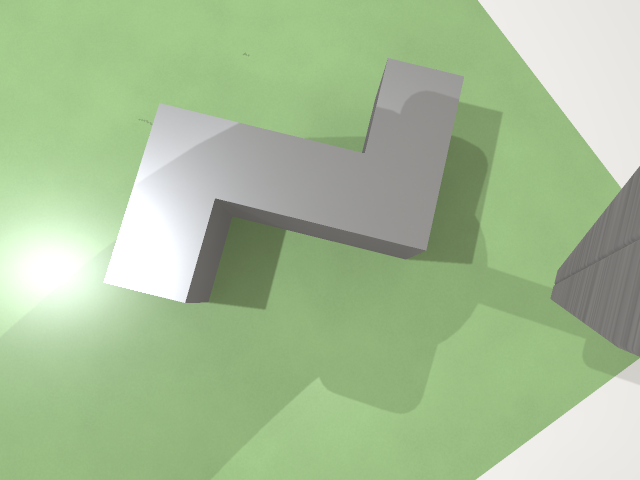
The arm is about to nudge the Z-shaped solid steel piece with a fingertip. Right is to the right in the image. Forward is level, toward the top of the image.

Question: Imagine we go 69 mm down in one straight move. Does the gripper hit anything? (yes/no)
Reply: no
